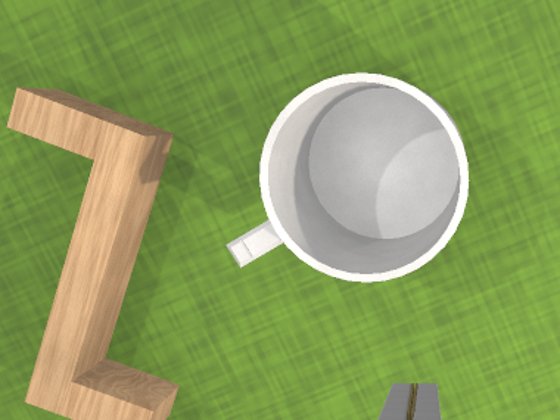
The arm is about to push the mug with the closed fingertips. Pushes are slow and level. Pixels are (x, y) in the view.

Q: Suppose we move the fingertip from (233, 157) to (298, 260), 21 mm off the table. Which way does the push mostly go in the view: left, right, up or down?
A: down

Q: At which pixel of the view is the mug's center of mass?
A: (367, 175)

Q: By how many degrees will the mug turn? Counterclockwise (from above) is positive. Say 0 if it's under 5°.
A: 31
